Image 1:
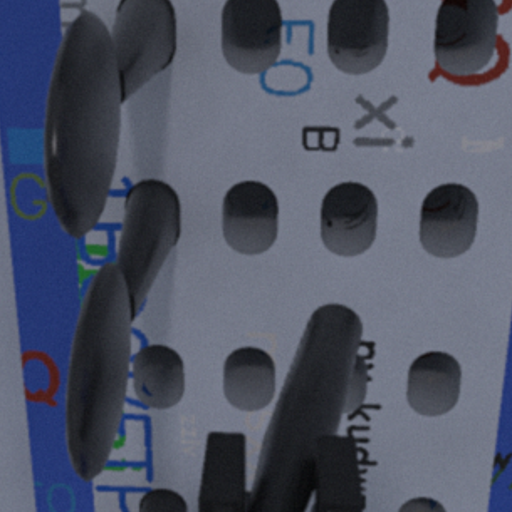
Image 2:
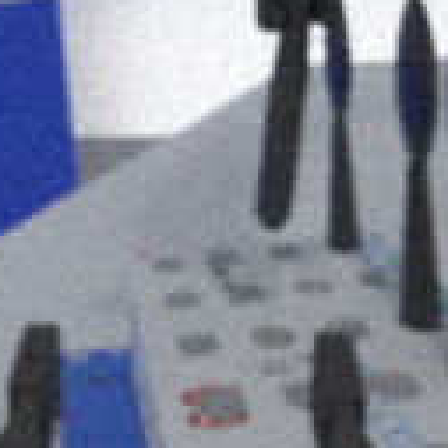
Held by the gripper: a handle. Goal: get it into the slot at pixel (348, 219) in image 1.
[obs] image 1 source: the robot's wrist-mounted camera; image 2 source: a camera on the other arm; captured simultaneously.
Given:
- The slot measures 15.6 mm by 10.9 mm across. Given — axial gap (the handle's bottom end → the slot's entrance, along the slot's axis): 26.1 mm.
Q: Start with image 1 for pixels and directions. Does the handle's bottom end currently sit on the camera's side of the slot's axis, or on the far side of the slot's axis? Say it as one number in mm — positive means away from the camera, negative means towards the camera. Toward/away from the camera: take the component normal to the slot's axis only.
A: 10.7
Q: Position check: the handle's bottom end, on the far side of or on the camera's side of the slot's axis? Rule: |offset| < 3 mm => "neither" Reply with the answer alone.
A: far side
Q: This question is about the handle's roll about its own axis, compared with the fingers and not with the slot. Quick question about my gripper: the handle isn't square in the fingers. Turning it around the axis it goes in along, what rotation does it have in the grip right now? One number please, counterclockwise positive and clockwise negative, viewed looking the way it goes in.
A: -19°
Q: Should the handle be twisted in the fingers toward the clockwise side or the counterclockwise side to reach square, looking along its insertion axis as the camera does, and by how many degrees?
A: the counterclockwise side, 19 degrees
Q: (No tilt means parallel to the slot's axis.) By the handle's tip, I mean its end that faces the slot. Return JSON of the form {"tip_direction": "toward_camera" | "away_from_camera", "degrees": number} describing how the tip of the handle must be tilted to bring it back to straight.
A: {"tip_direction": "toward_camera", "degrees": 4}
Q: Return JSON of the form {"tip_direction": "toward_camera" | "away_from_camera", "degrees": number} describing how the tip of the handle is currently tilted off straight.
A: {"tip_direction": "away_from_camera", "degrees": 4}
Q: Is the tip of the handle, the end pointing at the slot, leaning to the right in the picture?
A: Yes
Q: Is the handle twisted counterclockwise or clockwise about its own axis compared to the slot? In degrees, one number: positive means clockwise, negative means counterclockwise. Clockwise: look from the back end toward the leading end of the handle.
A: 19
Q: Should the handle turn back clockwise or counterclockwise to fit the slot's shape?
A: counterclockwise
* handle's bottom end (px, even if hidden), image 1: [332, 331]
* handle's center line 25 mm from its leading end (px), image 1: [313, 394]
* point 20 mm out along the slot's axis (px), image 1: [353, 259]
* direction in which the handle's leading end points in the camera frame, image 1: [0.23, -0.37, 0.90]
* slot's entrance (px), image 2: [273, 337]
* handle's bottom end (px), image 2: [271, 225]
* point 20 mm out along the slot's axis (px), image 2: [268, 261]
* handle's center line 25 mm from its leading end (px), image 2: [283, 131]
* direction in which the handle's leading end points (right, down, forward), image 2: [-0.07, 0.96, 0.27]
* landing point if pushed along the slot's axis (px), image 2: [277, 320]
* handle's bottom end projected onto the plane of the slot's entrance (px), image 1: [328, 272]
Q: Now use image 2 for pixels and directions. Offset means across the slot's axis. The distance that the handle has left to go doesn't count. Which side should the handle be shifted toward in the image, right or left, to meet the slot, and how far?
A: Left, 1.3 mm
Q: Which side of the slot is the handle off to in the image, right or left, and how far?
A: Right, 1.3 mm
